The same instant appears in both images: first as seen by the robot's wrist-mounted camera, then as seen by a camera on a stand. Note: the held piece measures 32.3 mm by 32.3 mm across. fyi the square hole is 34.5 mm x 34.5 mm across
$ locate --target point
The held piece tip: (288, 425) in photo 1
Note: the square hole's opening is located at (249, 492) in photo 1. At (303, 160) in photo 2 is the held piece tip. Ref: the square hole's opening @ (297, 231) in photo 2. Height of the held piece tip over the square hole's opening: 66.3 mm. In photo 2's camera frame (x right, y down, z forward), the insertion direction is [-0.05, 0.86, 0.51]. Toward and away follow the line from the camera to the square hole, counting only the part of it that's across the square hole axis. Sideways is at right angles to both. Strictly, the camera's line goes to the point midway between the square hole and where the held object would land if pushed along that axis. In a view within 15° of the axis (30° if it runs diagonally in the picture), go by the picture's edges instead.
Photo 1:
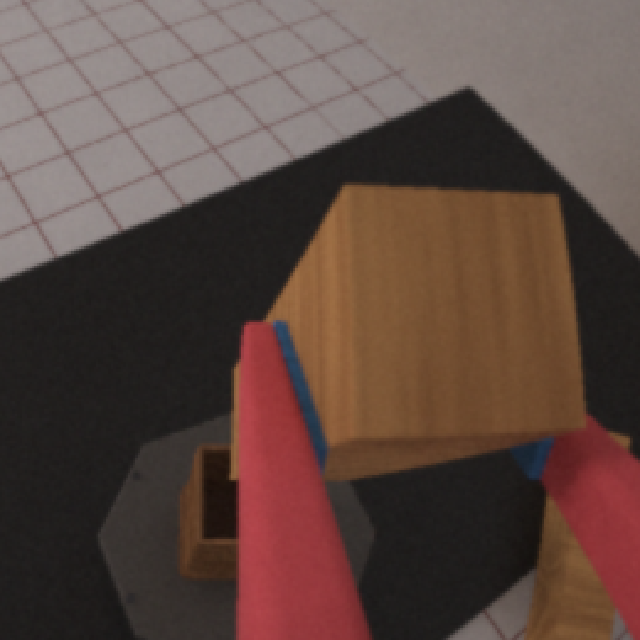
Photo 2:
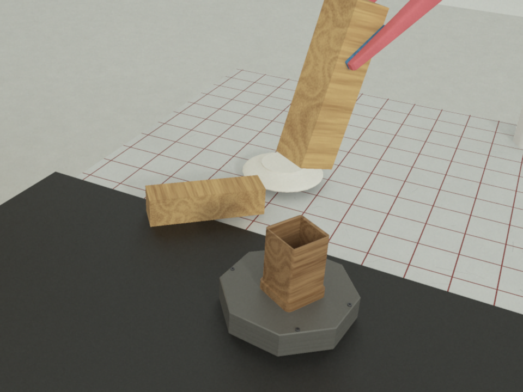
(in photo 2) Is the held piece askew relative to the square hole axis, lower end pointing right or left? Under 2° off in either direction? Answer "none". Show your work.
Lower end at (303, 160)
50 mm back along its center line: (324, 99)
If it were straight, that would be at (309, 100)
The difference has a component of 14.7 px right
At about 1.35 px/mm, that's 14.7 / 1.35 = 10.9 mm
Its rear end leans asin(10.9 / 50) = 13° that way, so its lower end points left
Final answer: Left

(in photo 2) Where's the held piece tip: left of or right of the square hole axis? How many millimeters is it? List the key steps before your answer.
Lower end at (303, 160), square hole at (297, 231)
Gap along the axis ≈ 66.3 mm
Pushed straight in, it lands at (297, 231)
Its miss has a component of 0.6 px left
Scale that way ≈ 1.21 px/mm
Offset = 0.6 / 1.21 = 0.5 mm
Final answer: Left, 0.5 mm

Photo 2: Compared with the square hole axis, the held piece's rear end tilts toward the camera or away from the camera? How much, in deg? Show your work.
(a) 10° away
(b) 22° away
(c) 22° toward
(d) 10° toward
If it were straight, the held piece would be seen about 63° from end-on
It's seen about 73° from end-on
Its rear end leans 73 - 63 = 10° away from the camera, so its lower end points toward the camera
Final answer: a
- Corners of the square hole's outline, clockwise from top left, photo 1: (202, 449), (293, 449), (298, 536), (203, 537)
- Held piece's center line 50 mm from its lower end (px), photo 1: (330, 399)
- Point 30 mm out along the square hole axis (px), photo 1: (263, 466)
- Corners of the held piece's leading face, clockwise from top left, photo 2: (275, 150), (306, 152), (331, 169), (300, 168)
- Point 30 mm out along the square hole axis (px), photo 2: (300, 200)
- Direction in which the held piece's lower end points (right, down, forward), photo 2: [-0.28, 0.89, 0.36]
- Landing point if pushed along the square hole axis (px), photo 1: (252, 493)
